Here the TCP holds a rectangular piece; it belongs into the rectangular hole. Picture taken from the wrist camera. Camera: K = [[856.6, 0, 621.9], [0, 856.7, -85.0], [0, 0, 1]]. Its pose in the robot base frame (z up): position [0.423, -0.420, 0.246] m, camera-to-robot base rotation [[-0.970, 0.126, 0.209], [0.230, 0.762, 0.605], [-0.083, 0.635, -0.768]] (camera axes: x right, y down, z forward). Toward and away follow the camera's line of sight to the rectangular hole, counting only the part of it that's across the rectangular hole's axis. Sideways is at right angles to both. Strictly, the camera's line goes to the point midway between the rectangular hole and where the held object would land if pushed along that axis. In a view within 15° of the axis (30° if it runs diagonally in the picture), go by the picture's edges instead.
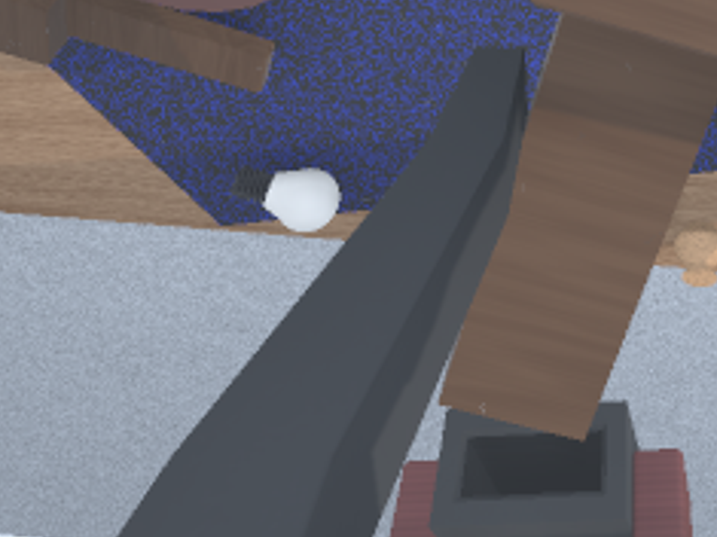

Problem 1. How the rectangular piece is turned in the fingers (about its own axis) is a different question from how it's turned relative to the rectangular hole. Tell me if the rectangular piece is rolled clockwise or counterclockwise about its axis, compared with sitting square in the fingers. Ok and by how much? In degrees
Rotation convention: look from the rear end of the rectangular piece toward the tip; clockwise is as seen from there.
clockwise, 0.4°

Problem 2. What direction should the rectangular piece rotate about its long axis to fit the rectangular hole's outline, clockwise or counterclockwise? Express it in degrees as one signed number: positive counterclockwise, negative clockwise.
2.5

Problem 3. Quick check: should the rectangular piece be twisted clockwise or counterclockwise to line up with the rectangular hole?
counterclockwise

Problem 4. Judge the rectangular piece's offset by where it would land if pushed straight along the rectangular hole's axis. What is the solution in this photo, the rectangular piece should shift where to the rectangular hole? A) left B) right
A

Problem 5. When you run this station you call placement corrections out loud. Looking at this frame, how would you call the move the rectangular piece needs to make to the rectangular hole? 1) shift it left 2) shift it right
1

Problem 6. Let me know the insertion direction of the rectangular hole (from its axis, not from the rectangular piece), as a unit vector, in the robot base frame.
[0.12, 0.99, 0.01]

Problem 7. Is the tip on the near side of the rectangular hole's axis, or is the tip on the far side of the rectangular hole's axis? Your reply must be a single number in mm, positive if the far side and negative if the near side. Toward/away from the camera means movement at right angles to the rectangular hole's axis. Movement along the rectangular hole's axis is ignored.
2.0

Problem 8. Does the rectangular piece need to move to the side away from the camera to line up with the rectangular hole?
No

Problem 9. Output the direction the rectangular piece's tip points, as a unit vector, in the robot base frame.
[0.47, 0.80, 0.38]

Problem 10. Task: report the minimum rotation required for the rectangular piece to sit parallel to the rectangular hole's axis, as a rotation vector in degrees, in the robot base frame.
[-22, 2, 22]

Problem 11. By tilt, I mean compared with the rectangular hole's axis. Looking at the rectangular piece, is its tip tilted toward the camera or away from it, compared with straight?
toward
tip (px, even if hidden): (513, 404)
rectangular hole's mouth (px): (531, 461)
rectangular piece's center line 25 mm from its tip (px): (553, 291)
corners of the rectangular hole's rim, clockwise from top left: (466, 435), (601, 428), (600, 488), (459, 495)
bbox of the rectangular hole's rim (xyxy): [459, 428, 601, 495]
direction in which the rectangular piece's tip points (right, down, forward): [-0.30, 0.91, 0.29]
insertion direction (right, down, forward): [0.11, 0.78, 0.61]
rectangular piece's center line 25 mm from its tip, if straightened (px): (482, 335)
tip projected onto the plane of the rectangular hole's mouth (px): (532, 447)
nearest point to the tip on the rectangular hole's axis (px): (512, 418)
